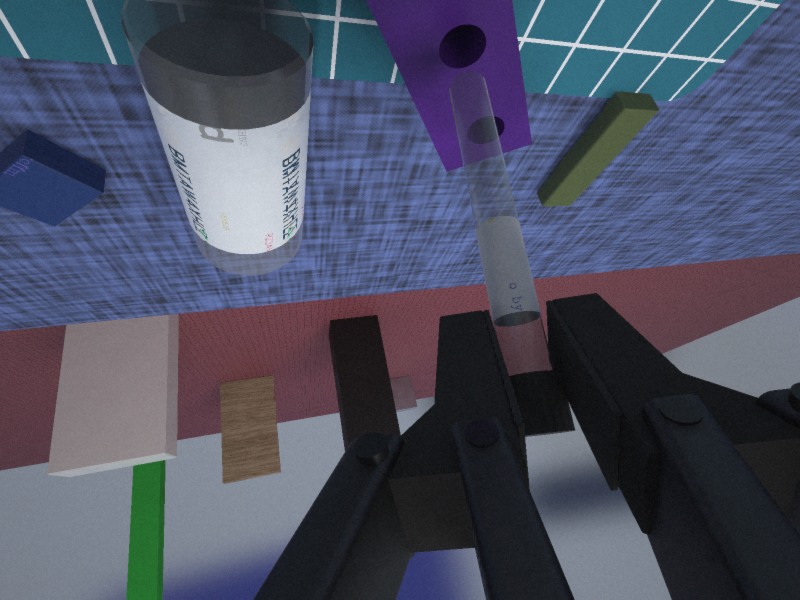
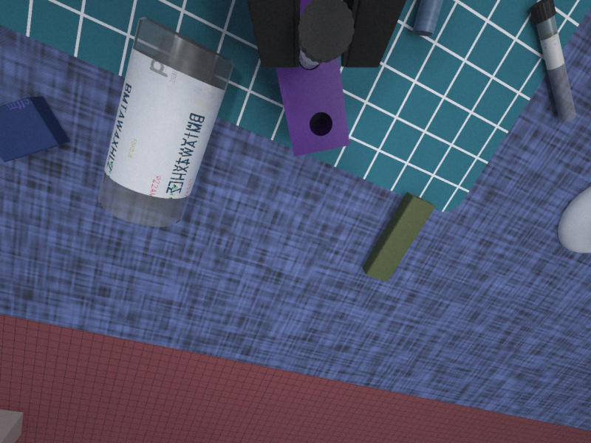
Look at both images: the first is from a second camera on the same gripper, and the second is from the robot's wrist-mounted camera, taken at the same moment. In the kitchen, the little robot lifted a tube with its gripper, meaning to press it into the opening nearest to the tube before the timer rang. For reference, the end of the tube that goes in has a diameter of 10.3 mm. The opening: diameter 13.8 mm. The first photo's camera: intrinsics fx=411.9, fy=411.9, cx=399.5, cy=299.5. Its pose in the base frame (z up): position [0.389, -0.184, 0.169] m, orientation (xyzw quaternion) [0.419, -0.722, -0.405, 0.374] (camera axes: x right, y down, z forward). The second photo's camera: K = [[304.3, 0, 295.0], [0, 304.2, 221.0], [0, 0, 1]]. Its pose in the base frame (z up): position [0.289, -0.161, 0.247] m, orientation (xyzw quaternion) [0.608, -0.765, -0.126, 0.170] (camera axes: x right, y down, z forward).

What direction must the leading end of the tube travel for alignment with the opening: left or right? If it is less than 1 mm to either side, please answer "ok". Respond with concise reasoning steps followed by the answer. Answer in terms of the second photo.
Tip at [309, 57], opening at [309, 56]
Gap along the axis ≈ 13.0 mm
Pushed straight in, it lands at [308, 59]
Its miss has a component of 1.3 px left
Scale that way ≈ 1.82 px/mm
Offset = 1.3 / 1.82 = 0.7 mm
So: ok
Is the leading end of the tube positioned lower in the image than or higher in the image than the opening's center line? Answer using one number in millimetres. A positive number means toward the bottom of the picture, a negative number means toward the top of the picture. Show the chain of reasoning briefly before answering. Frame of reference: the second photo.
Tip at [309, 57], opening at [309, 56]
Gap along the axis ≈ 13.0 mm
Pushed straight in, it lands at [308, 59]
Its miss has a component of 3.2 px toward the bottom of the picture
Scale that way ≈ 2.06 px/mm
Offset = 3.2 / 2.06 = 1.6 mm
So: 1.6
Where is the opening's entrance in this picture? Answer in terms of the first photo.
[462, 47]
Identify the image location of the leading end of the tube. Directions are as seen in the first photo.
[466, 85]
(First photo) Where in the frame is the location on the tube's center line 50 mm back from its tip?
[499, 238]
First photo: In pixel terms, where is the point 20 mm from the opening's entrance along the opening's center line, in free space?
[473, 99]
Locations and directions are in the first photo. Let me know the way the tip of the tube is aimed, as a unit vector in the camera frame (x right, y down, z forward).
[-0.10, -0.93, 0.36]
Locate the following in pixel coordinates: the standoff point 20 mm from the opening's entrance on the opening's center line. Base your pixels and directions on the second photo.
[311, 53]
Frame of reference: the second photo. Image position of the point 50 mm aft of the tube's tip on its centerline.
[314, 48]
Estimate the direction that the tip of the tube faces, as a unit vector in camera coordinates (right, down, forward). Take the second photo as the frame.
[0.00, -0.42, 0.91]
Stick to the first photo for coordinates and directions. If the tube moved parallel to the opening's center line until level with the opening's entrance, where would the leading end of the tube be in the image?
[460, 52]
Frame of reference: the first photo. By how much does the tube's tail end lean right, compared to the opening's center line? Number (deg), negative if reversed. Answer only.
0
